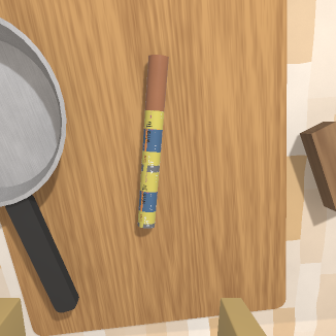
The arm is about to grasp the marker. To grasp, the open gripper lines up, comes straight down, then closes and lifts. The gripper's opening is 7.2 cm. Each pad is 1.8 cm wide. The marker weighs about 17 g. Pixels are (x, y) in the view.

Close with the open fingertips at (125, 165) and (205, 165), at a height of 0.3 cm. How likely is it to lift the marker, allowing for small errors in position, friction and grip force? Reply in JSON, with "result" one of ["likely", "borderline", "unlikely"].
{"result": "likely"}
